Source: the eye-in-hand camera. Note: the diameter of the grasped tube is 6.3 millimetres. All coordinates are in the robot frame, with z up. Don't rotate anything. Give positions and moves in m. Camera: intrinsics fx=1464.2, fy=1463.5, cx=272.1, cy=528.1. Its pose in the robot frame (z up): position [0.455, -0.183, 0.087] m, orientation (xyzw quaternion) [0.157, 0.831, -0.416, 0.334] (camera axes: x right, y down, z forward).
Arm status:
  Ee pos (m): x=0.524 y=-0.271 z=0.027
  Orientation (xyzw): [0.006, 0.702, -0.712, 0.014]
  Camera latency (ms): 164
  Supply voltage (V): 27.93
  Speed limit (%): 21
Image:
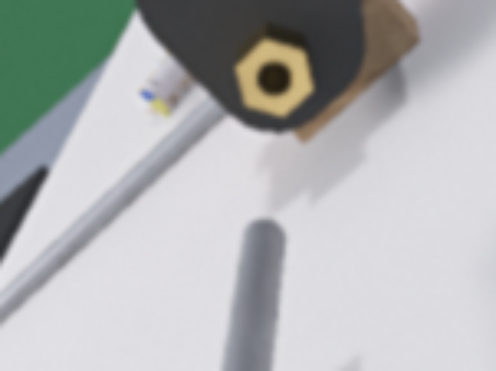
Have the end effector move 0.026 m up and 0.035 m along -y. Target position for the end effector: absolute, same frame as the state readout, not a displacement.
x=0.524 y=-0.306 z=0.053
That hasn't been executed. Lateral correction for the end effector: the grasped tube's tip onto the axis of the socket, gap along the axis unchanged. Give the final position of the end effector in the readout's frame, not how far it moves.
x=0.524 y=-0.271 z=0.026
